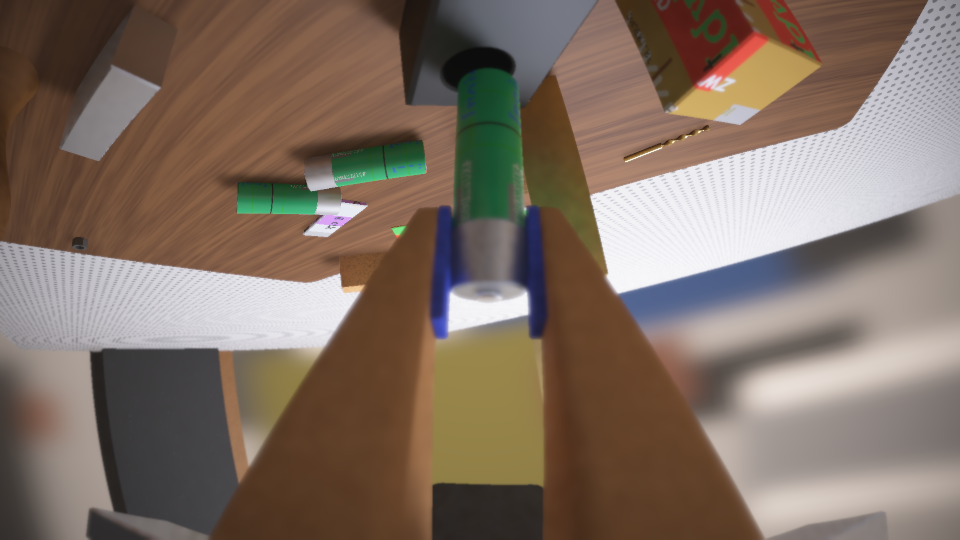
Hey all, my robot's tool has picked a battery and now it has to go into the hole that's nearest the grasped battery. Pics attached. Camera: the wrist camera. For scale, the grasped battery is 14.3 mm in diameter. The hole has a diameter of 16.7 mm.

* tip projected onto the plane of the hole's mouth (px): (486, 79)

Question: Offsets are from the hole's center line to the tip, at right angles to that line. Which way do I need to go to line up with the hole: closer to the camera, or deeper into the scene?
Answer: Closer to the camera.

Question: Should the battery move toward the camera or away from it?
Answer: toward
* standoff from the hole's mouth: 2.7 mm
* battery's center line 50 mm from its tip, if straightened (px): (530, 295)
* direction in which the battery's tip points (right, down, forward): [0.01, -0.95, 0.31]

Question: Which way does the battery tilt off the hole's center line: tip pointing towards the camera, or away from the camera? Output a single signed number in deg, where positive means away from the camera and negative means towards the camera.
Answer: 8

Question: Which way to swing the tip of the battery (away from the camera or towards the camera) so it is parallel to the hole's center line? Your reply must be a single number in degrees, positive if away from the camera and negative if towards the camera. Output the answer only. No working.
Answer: -8
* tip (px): (488, 88)
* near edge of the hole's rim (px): (472, 49)
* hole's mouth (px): (478, 71)

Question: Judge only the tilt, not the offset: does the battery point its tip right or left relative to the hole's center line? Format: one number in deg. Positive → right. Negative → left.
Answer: 9
